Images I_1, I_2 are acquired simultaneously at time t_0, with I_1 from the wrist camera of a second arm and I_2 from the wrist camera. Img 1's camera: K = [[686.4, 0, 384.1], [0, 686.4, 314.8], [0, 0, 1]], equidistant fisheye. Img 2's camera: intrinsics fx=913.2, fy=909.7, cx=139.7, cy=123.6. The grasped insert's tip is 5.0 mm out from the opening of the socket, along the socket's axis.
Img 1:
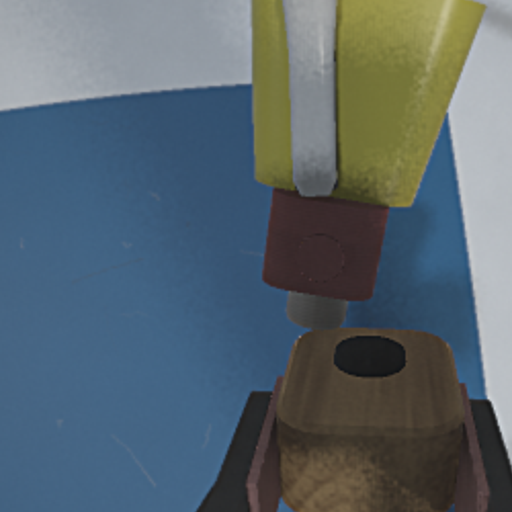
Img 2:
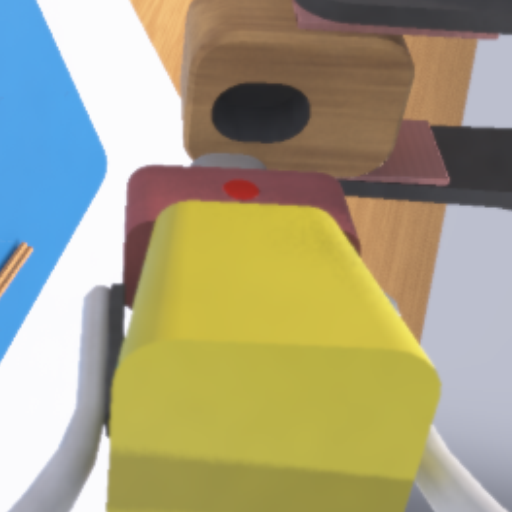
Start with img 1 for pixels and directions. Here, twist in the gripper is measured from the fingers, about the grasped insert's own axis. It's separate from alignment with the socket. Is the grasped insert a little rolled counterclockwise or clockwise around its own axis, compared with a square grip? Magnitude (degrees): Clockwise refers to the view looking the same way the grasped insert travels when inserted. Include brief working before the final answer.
Across its tip, its midline runs from (288, 308) to (343, 318)
Square in the fingers, that would run from (288, 309) to (343, 317)
So it's rolled about 2° clockwise
Final answer: clockwise, 2 degrees
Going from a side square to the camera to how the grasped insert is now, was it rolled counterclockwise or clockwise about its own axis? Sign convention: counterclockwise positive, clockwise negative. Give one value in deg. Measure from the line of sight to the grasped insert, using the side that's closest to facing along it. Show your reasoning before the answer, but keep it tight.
Across its tip, its midline runs from (288, 308) to (343, 318)
Square to the camera, that would run from (288, 309) to (343, 317)
So it's rolled about 2° clockwise
Final answer: -2
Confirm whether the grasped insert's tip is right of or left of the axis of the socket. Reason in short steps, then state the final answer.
Tip at (316, 313), socket at (369, 355)
Gap along the axis ≈ 5.0 mm
Pushed straight in, it lands at (316, 340)
Its miss has a component of 54.1 px left
Scale that way ≈ 6.05 px/mm
Offset = 54.1 / 6.05 = 8.9 mm
Final answer: left
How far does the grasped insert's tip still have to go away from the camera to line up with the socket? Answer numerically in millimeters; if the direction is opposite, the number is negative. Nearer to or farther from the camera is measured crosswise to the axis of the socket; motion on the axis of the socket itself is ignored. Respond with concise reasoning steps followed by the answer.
Img 1: tip at (316, 313), socket at (369, 355)
Img 2: tip at (226, 178), socket at (260, 113)
Let g be the gap along the axis, d the offset away from img 1's camera, and s the offset to the right in img 1
s ≈ -8.9 mm
In img 1 it looks 6.6 mm out along the axis: 0.89 g + 0.45 d + 0.02 s = 6.6
In img 2 it looks -6.8 mm across the axis (right is positive): -0.98 d + 0.2 s = -6.8
Solving: g = 5.0 mm, d = 5.1 mm
Final answer: -5.1
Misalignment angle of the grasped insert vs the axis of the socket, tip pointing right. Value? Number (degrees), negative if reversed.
-8
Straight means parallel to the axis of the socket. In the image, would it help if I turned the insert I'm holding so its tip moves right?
Yes
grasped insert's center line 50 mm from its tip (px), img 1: (368, 5)
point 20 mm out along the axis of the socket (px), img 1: (374, 236)
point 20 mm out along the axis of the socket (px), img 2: (274, 203)
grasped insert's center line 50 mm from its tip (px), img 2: (262, 437)
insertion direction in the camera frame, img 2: [0.01, -0.62, 0.79]
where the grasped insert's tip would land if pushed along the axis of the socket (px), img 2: (224, 157)
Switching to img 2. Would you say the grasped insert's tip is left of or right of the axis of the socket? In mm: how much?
left, 6.5 mm
